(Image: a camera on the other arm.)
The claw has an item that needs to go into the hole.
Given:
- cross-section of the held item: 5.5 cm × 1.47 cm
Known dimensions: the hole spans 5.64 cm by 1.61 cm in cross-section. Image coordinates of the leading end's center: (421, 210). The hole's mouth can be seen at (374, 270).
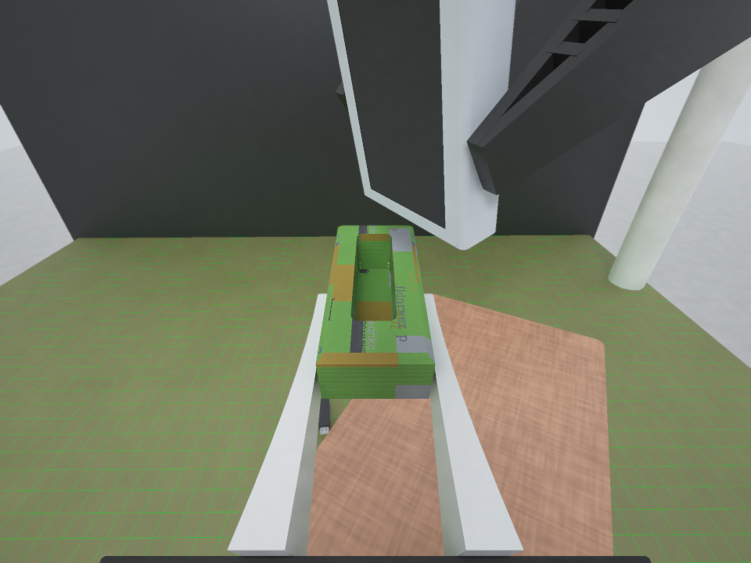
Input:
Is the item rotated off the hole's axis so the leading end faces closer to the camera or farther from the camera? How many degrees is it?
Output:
Farther, 2.6 deg

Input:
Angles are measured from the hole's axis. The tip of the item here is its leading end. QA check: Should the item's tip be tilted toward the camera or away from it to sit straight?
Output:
The tip should be tilted 2.6° toward the camera.

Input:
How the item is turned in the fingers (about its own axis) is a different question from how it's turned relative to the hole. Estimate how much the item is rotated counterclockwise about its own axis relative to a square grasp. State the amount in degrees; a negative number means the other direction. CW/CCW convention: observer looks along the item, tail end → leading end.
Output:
0.3

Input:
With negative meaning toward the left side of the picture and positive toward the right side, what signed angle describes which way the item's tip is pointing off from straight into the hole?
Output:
+8.8°

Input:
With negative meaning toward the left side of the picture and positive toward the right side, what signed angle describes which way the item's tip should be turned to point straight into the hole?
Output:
-8.8°

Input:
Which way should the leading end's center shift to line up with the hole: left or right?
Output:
Left

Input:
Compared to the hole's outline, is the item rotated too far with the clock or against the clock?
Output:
against

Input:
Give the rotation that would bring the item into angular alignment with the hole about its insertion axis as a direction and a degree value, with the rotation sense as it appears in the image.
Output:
clockwise 34.3 deg
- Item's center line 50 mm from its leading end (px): (408, 41)
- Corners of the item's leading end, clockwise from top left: (364, 194), (391, 182), (495, 232), (463, 251)
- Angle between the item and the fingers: 64.6 deg
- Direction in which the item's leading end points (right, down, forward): [0.16, 0.74, 0.65]
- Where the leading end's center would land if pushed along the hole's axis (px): (415, 271)
